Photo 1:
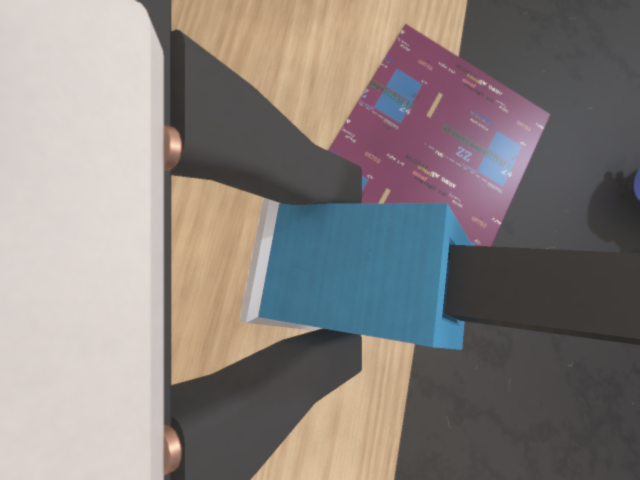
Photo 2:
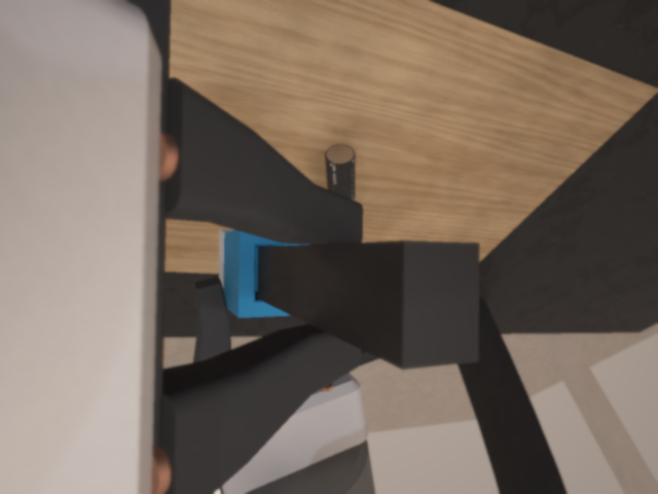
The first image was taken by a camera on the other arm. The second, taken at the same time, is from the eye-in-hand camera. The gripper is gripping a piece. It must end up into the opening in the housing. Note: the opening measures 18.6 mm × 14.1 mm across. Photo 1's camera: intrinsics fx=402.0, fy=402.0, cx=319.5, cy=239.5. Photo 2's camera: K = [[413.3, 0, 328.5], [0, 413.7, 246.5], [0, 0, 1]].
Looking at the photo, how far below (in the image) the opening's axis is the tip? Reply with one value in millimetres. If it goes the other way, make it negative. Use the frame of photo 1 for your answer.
0.0
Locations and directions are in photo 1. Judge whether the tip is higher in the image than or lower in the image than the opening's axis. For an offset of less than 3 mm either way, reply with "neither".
neither
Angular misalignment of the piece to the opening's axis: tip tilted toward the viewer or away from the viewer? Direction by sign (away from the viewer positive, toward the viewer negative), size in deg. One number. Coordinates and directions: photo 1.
0
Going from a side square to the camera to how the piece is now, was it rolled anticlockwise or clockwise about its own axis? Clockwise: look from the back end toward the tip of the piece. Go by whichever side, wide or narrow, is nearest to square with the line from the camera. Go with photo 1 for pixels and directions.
clockwise
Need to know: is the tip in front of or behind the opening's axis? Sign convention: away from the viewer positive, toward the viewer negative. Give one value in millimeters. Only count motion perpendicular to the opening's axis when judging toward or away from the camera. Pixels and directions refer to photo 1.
0.0
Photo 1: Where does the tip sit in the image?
(456, 285)
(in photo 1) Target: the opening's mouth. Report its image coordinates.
(455, 285)
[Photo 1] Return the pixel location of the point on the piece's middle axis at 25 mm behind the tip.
(607, 299)
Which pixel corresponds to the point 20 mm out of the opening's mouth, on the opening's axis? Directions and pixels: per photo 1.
(571, 296)
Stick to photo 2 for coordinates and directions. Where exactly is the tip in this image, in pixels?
(276, 272)
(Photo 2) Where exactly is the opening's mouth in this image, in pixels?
(276, 272)
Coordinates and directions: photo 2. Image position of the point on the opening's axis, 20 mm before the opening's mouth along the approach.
(293, 276)
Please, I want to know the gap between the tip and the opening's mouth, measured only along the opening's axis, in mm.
0.1 mm
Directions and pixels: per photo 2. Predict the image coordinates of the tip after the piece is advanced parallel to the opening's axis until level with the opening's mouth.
(276, 272)
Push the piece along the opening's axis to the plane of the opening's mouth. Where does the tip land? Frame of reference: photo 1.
(455, 285)
